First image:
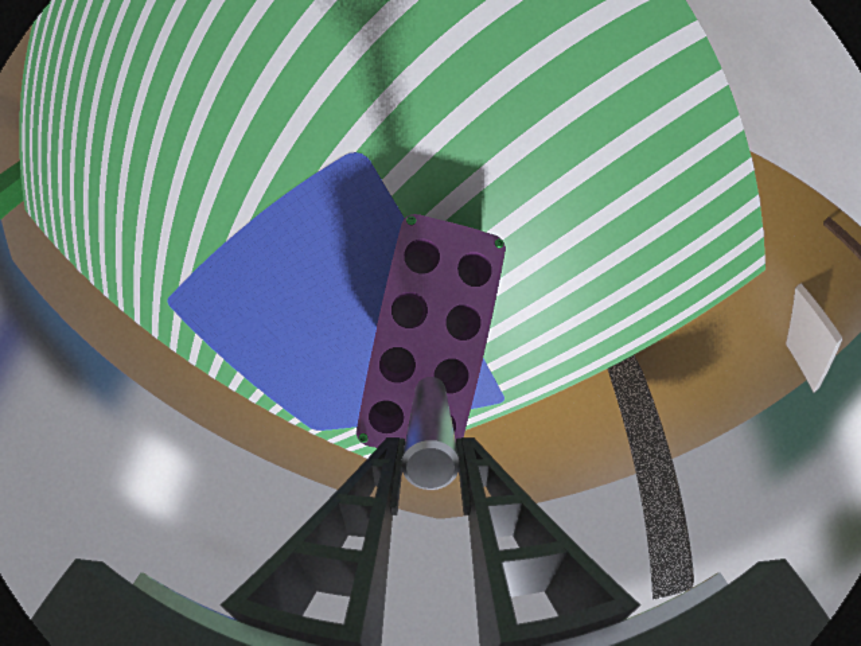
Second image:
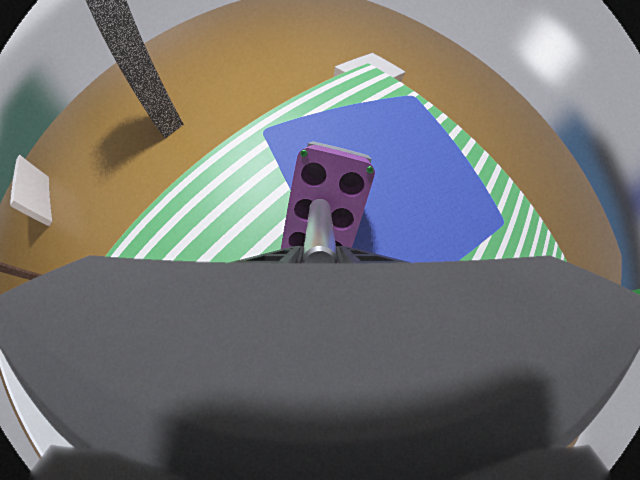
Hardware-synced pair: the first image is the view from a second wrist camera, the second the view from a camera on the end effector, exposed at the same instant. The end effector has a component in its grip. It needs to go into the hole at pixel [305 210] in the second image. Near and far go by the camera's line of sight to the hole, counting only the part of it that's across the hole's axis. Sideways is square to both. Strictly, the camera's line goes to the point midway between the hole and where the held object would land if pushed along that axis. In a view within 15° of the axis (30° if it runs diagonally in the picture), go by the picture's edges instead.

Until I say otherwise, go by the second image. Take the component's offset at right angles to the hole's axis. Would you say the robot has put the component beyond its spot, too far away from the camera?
No

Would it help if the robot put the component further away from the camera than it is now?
Yes

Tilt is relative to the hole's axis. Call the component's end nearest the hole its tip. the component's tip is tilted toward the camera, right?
no

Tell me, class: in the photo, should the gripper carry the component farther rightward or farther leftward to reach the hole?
It should carry it farther leftward.

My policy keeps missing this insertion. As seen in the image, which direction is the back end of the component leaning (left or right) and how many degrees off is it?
Right, 5 degrees

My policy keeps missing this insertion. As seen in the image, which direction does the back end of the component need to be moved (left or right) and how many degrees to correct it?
Left, 5 degrees
